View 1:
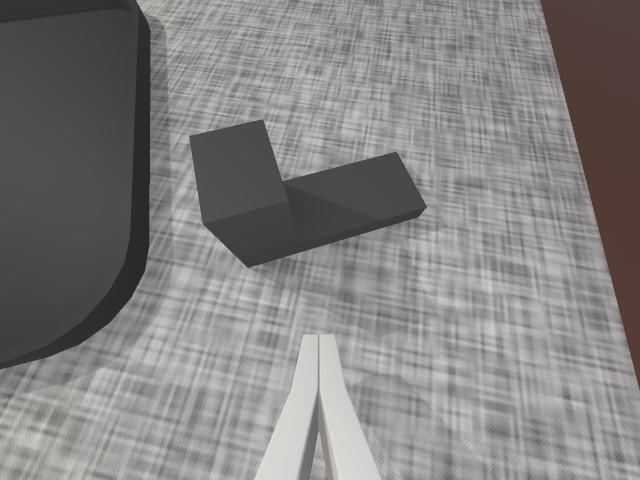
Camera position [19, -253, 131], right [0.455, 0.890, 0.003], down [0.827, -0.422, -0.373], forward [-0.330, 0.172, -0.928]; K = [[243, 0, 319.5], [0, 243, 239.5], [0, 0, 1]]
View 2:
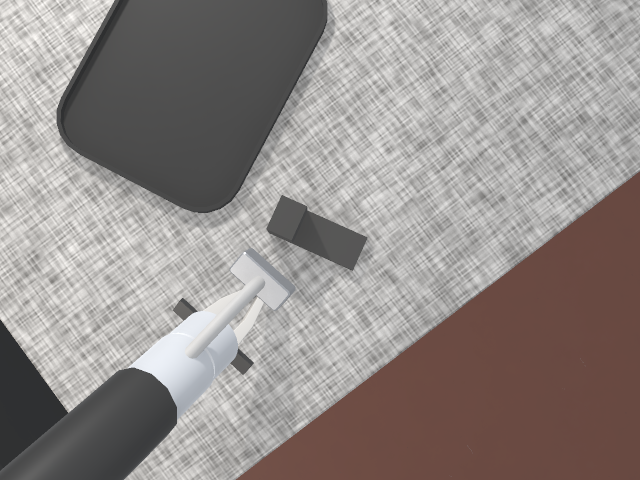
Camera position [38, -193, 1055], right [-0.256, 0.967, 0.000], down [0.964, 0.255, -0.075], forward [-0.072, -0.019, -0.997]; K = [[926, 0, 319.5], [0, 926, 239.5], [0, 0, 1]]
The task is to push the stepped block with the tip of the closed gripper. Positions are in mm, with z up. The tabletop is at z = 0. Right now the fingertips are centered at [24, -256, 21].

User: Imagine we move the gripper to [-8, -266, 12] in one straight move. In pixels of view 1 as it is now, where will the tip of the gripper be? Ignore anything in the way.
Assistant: [270, 296]

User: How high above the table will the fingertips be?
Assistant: 12 mm

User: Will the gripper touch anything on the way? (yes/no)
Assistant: no

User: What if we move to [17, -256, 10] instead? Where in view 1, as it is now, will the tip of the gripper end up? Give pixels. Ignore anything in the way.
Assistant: [311, 335]

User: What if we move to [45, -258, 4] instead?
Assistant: [336, 397]

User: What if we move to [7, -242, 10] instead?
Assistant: [328, 302]

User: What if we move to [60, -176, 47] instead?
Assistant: [590, 341]
